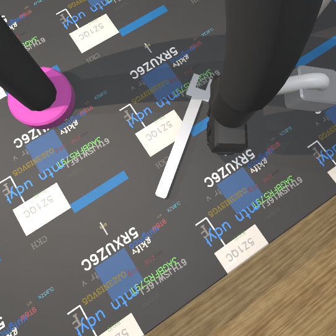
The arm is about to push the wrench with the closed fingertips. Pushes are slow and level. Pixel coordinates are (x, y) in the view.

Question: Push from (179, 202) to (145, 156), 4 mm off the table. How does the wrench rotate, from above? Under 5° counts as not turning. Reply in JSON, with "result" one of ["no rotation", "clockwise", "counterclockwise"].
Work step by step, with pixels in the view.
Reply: In the view, it goes mostly up.
The center of mass is at (185, 129).
The push's line passes left of the center of mass.
Pushing up, left of the center of mass, turns it clockwise.
Answer: {"result": "clockwise"}
